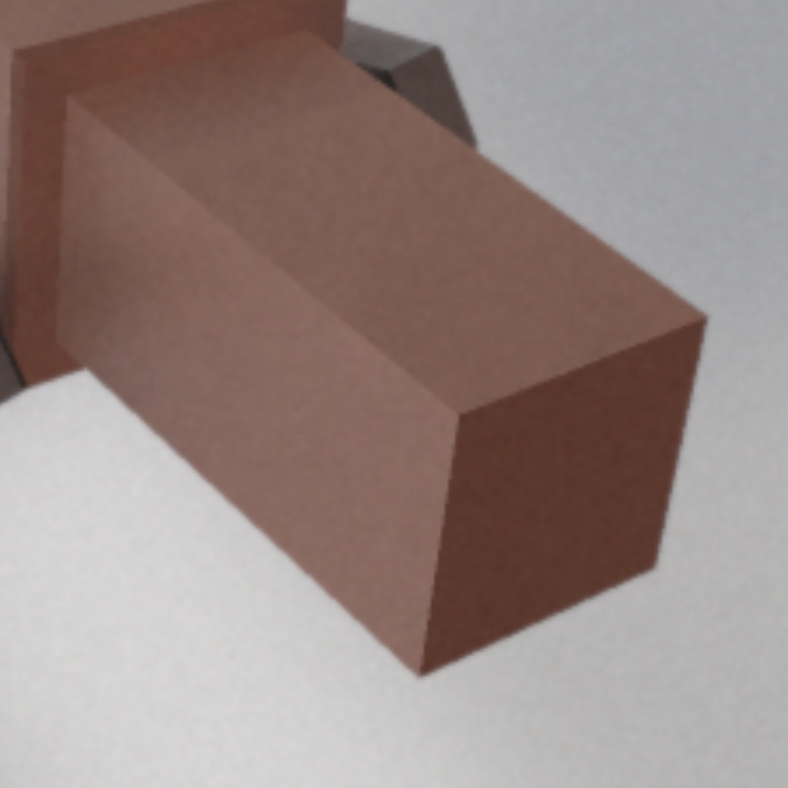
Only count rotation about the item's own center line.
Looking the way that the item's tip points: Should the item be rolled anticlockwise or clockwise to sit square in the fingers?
Clockwise
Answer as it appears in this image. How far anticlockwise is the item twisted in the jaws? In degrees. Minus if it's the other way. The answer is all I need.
-17.2
